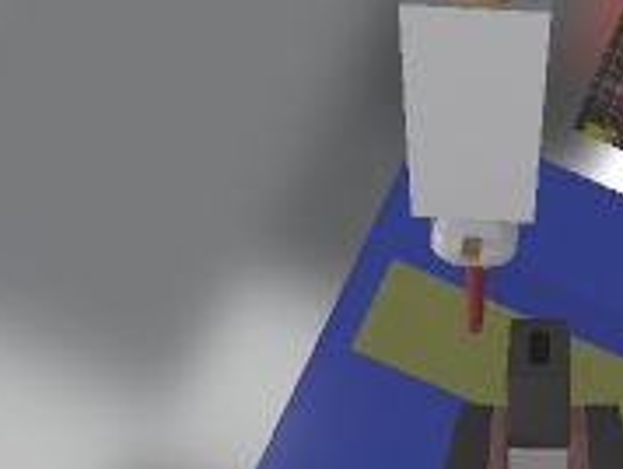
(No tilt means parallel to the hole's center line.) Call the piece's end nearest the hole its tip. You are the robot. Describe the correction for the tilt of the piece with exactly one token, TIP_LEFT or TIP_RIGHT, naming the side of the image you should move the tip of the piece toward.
TIP_RIGHT
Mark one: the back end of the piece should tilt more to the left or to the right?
left
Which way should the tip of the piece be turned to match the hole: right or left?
Right
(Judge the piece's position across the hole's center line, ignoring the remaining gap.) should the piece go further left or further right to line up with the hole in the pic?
further right
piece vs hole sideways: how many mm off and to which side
9.0 mm, left
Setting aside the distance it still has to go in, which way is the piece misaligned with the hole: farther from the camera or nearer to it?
Farther
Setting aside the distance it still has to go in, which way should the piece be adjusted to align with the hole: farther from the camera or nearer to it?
Nearer
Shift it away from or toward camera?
Toward
